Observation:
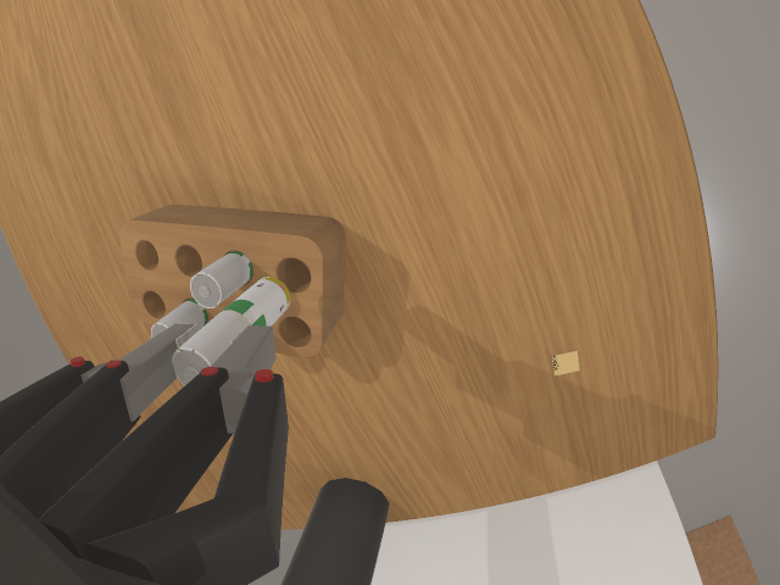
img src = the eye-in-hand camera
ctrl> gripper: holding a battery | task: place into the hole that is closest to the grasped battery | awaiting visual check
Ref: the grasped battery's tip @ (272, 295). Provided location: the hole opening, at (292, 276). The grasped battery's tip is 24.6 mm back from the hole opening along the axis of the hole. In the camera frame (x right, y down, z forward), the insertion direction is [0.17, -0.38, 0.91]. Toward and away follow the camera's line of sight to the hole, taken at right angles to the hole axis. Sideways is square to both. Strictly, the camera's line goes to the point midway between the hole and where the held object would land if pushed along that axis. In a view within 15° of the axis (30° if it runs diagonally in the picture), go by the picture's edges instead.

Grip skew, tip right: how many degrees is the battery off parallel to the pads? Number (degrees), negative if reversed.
10
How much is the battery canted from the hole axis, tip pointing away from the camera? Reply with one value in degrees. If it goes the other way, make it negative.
0
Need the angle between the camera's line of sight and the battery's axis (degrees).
35 degrees
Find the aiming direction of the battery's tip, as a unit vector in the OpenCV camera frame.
[0.17, -0.38, 0.91]
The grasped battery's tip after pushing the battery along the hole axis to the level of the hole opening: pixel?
(292, 276)
